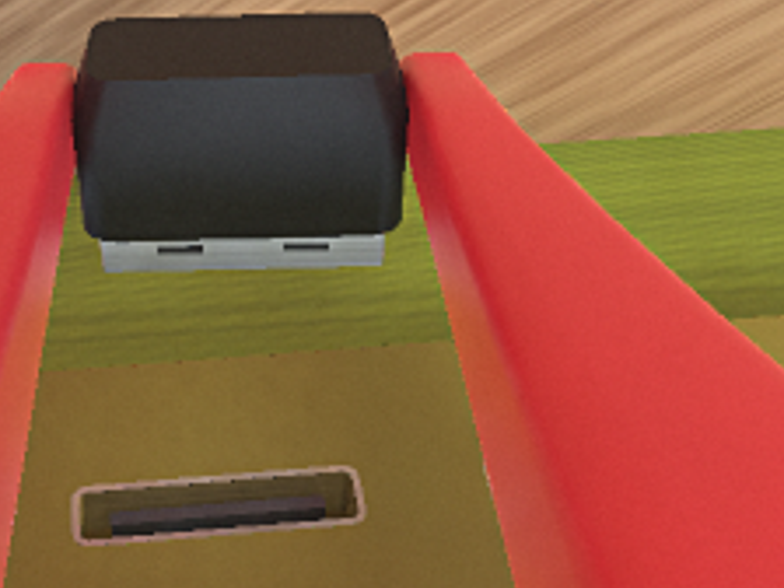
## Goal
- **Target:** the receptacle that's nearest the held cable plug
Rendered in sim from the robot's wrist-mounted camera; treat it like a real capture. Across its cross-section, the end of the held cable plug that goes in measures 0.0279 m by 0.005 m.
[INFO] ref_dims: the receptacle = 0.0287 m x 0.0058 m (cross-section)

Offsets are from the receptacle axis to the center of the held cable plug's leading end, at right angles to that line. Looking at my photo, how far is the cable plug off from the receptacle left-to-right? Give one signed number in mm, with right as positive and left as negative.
+2.2 mm
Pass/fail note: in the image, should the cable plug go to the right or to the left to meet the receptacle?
To the left
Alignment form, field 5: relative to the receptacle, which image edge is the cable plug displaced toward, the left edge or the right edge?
Right edge
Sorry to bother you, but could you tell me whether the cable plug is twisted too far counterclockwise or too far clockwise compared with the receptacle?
Clockwise
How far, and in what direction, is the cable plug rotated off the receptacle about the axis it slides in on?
5 degrees clockwise
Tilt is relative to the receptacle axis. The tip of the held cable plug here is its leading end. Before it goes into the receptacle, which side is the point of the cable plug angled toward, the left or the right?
It's angled toward the right.
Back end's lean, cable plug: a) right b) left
b
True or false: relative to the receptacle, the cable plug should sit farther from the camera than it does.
False
